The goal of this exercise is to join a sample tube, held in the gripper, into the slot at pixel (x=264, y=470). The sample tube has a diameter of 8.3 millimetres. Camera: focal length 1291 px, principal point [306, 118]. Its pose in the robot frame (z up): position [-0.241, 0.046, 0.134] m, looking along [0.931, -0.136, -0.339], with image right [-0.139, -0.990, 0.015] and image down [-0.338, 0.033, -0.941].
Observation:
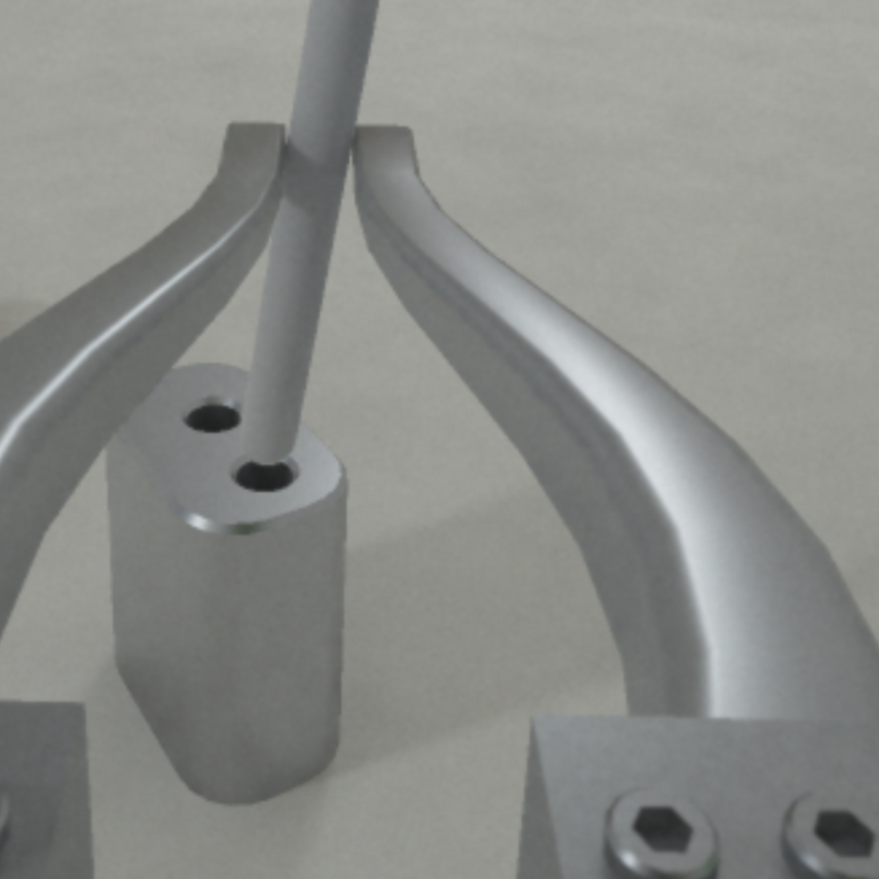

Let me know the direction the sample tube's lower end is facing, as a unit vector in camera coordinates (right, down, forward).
[-0.15, 0.88, 0.45]
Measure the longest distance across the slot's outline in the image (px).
58 px
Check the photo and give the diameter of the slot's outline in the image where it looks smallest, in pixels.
34 px
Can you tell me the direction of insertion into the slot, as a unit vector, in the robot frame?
[0.00, 0.00, -1.00]
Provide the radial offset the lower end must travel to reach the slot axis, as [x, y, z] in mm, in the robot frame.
[8.7, -1.1, 0.0]
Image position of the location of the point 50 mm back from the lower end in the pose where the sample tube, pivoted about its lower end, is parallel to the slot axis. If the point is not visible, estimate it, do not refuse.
[265, 135]
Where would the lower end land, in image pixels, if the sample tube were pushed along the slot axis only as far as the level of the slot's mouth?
[264, 506]
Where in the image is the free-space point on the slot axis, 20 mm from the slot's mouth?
[265, 357]
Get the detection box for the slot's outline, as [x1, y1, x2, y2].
[235, 454, 293, 488]
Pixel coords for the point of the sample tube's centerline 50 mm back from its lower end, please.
[316, 159]
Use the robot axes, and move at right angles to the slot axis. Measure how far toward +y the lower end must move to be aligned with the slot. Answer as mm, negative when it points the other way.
-1
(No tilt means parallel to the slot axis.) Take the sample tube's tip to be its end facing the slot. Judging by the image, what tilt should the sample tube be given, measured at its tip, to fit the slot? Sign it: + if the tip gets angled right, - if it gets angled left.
7.6°
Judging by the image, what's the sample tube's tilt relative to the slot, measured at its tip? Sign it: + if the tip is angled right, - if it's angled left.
-7.6°
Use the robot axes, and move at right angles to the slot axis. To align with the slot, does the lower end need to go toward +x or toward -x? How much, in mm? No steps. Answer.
+x, 9 mm
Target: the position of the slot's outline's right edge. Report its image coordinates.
[293, 470]
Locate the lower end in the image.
[264, 457]
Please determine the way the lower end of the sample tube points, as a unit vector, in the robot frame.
[0.14, 0.12, -0.98]
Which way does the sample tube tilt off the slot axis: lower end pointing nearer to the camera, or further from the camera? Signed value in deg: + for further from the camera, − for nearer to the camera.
7.2
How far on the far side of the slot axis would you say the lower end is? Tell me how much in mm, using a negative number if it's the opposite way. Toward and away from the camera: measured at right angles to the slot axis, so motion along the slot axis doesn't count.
-9
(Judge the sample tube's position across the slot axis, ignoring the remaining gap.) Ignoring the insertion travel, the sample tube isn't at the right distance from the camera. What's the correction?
Move it farther from the camera.
